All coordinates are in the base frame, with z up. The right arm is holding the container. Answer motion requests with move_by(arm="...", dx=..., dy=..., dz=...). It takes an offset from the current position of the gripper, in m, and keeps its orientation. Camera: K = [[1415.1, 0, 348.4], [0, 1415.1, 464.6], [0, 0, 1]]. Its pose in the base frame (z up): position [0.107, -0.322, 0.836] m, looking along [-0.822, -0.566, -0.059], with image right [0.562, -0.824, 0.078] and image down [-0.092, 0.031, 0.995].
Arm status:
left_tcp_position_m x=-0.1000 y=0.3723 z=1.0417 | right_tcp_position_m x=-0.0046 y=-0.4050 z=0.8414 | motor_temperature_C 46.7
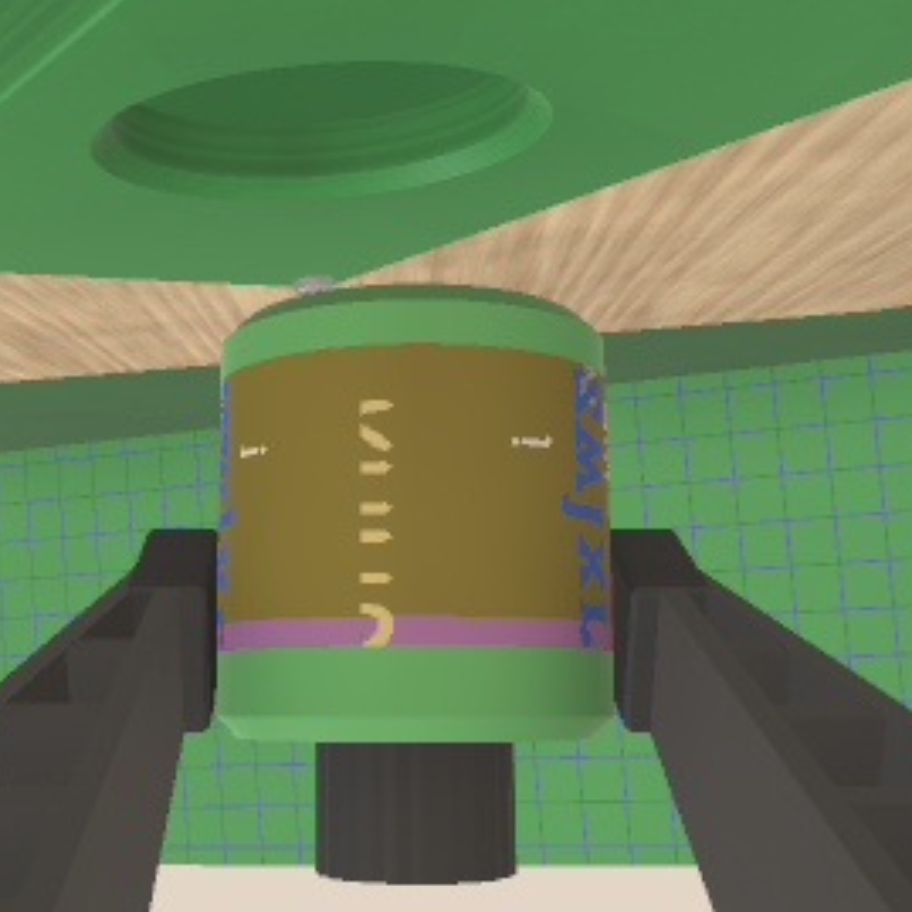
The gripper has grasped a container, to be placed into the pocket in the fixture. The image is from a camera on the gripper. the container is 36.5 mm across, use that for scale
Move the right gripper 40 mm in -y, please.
move_by(arm="right", dx=0.0000, dy=-0.0400, dz=0.0000)
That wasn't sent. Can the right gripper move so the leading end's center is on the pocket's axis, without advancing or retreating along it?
move_by(arm="right", dx=-0.0034, dy=0.0063, dz=0.0000)
